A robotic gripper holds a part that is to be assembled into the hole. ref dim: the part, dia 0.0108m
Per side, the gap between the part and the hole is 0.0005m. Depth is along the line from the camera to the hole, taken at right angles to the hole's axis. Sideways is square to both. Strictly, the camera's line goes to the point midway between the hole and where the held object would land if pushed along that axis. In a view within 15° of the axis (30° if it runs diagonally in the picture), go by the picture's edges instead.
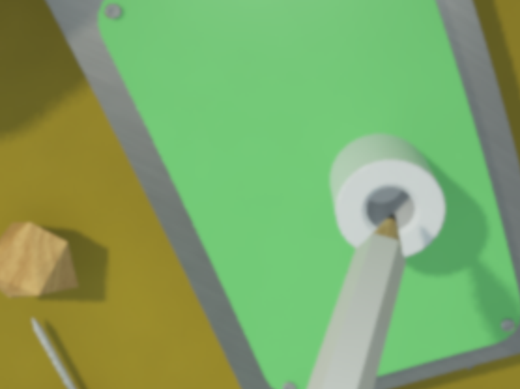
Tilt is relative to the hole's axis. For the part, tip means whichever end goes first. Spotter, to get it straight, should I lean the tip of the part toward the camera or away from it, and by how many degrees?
Away from the camera, 2°

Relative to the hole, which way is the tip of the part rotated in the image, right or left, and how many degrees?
Right, 16 degrees

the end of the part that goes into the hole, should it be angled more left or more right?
left

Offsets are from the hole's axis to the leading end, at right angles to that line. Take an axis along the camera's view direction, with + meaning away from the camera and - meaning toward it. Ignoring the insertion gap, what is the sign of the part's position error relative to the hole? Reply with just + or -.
-

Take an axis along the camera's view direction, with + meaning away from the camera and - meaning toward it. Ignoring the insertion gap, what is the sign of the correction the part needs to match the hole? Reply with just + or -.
+

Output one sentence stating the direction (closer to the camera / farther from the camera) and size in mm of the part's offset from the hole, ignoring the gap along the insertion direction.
The part is 3.6 mm closer to the camera.
